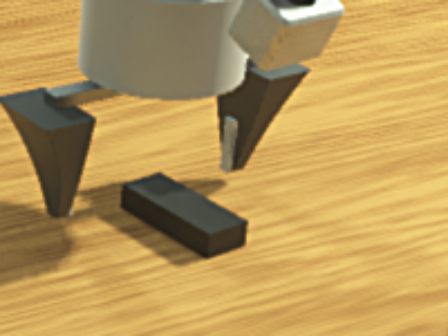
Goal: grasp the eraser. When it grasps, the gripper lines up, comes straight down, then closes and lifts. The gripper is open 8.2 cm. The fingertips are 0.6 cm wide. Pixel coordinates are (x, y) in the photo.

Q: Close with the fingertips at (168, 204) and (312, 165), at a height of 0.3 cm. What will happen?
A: A finger hits the eraser on the way in.
